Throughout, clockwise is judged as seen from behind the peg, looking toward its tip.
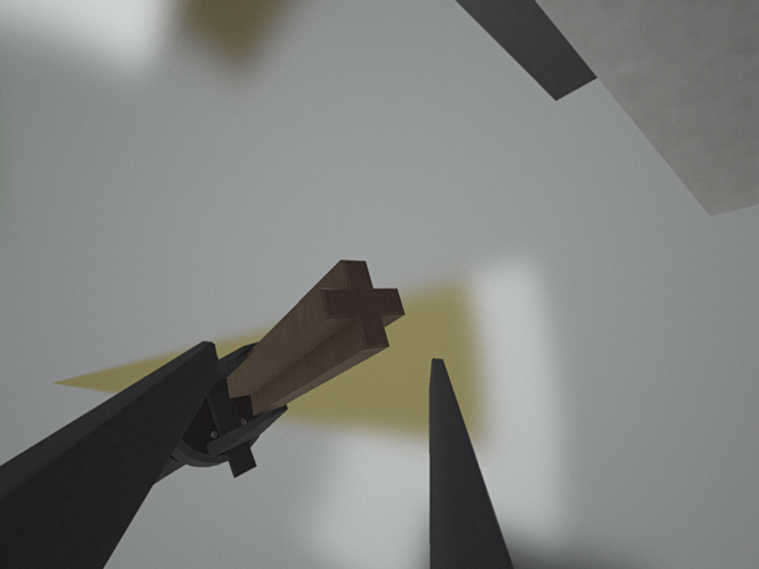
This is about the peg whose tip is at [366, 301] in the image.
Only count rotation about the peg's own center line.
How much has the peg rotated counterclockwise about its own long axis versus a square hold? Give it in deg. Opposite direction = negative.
+12
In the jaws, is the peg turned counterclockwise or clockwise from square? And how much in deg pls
12° counterclockwise
